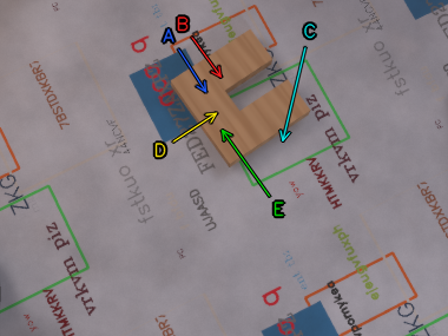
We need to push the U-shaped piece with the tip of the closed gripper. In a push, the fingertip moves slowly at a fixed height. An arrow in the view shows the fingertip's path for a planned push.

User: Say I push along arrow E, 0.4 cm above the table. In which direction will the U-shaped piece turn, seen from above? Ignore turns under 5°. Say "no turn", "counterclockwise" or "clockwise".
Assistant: clockwise
